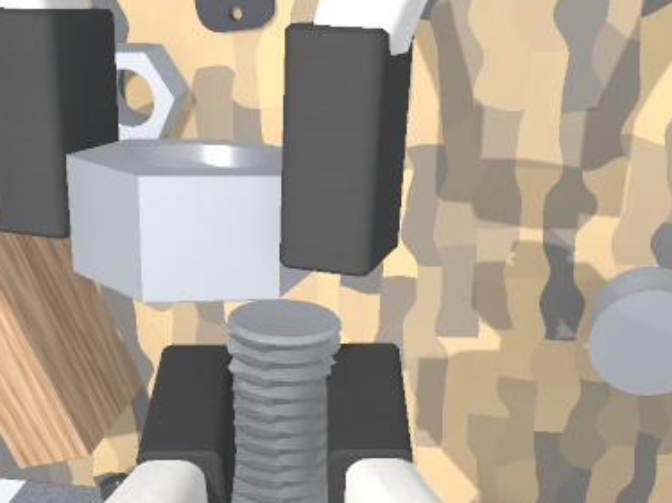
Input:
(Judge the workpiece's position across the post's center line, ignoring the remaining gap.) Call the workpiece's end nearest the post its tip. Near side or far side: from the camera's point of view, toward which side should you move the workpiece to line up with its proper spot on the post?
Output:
Far side

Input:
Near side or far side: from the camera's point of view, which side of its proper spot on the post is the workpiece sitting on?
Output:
Near side

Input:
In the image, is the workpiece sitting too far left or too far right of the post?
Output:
Left

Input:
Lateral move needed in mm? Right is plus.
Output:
10.8 mm

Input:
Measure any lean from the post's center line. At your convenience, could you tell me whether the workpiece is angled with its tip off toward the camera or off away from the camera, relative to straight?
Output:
Toward
